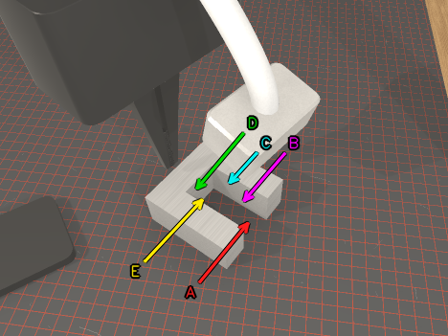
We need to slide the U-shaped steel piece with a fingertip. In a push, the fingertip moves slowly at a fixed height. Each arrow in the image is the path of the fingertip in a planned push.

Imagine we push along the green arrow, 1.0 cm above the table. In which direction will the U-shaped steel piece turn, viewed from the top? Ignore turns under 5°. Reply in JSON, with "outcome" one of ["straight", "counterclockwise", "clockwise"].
{"outcome": "counterclockwise"}
